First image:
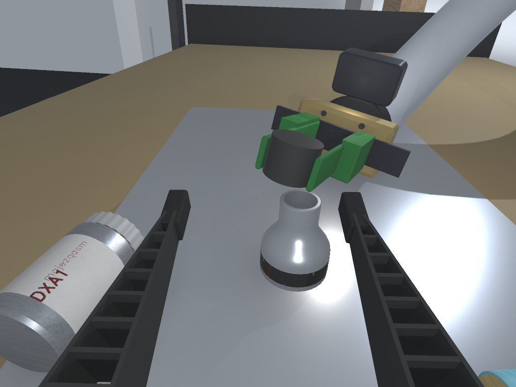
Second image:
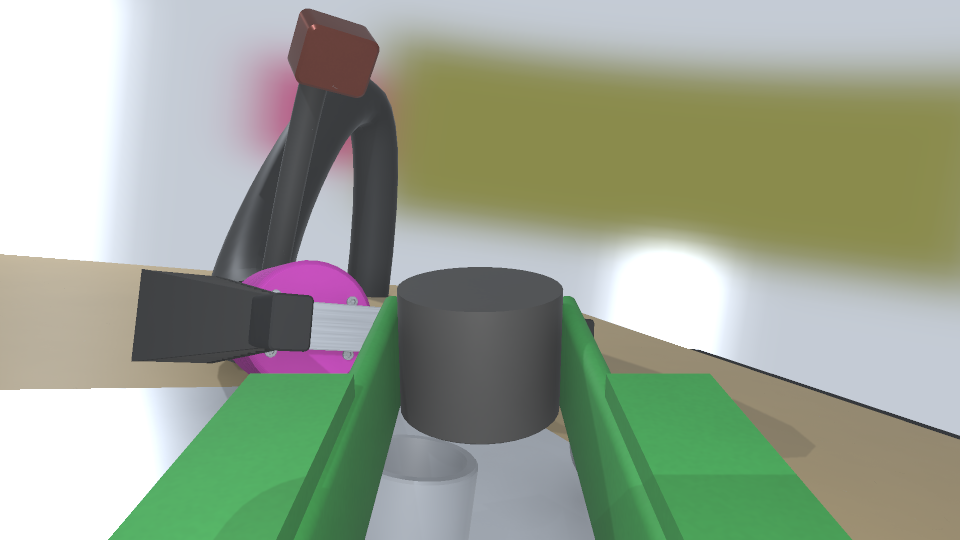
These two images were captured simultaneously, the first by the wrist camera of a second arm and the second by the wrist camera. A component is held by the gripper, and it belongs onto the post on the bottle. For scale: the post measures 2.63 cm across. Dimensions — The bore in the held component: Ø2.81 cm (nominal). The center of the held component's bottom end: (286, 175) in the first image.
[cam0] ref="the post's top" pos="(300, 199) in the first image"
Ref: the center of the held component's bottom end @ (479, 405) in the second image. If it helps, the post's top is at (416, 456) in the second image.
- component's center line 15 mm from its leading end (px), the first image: (293, 154)
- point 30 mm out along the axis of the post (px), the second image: (434, 314)
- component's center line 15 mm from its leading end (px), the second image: (479, 336)
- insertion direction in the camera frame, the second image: [-0.13, 0.99, 0.08]
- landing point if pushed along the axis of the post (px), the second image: (471, 465)
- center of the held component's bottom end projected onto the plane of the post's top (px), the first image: (285, 193)
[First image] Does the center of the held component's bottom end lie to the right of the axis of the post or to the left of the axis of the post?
left
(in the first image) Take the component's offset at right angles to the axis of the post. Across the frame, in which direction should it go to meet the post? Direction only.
right
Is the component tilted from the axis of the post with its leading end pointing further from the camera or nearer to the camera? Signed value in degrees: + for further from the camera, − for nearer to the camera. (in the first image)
-6
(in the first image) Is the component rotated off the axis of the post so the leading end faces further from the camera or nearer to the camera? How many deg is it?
6° nearer
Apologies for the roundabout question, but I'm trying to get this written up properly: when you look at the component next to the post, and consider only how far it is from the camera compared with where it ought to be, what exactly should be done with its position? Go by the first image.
Move it closer to the camera
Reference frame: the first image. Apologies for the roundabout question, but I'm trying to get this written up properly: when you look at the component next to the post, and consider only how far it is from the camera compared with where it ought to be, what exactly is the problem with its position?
It's too far from the camera
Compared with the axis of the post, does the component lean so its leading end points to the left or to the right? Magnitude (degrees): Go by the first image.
11° left
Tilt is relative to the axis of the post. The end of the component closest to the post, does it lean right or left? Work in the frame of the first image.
It leans left.
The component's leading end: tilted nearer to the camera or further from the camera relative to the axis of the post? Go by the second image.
further
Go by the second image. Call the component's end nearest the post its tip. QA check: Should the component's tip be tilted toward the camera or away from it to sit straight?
The tip should be tilted 10° toward the camera.
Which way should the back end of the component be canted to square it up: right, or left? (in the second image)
It should be canted right.
